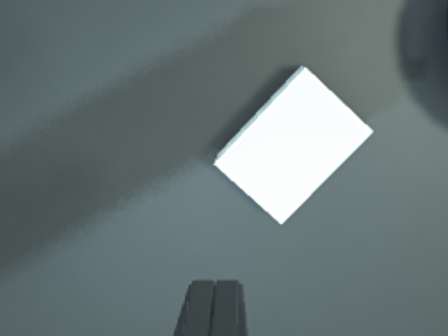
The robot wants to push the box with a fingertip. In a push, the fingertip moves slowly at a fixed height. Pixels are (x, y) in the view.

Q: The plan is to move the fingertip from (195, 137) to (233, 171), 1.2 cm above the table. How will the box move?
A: It slides, and turns counterclockwise by about 25° (seen from above).
